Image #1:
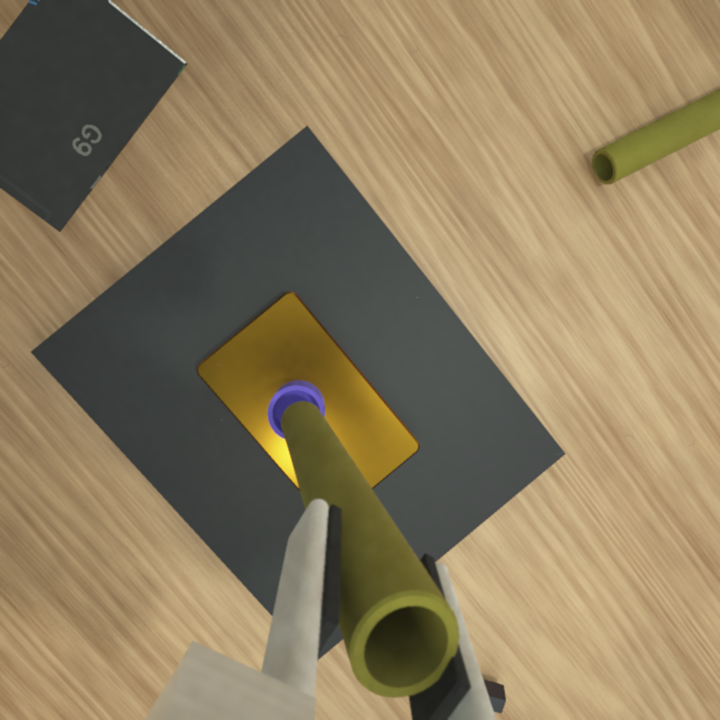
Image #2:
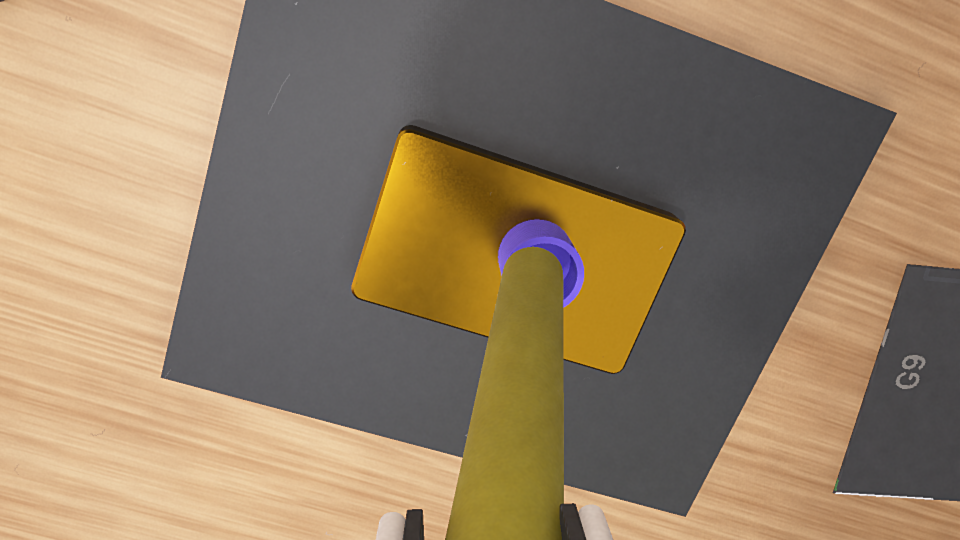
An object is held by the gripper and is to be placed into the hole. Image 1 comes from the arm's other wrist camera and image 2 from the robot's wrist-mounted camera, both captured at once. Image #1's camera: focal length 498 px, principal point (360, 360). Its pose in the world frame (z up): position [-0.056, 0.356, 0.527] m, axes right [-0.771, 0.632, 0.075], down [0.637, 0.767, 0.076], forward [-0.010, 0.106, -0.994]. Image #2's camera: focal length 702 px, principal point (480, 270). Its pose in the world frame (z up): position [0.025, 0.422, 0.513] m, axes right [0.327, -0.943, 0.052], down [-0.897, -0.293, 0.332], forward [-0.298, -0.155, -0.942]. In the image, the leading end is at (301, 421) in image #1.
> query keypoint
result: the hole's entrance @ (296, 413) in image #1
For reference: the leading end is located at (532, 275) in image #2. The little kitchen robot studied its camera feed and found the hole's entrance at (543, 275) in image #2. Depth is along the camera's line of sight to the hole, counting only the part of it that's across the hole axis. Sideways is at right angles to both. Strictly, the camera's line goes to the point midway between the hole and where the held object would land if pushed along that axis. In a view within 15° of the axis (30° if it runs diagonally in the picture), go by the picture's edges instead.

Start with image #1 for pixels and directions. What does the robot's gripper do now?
Swing the object's back end 9° left and 3° toward the top of the picture, pivoting on its leading end. Shift the object 2 mm left and 3 mm toward the top of the picture. Then push it straight in.
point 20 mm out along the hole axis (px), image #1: (293, 424)
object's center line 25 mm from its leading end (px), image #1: (310, 440)
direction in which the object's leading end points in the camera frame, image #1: [-0.23, -0.13, 0.97]
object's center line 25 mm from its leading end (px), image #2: (528, 315)
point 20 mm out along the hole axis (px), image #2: (555, 304)
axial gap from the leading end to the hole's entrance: 2 mm
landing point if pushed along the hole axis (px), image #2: (531, 272)
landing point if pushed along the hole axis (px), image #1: (302, 420)
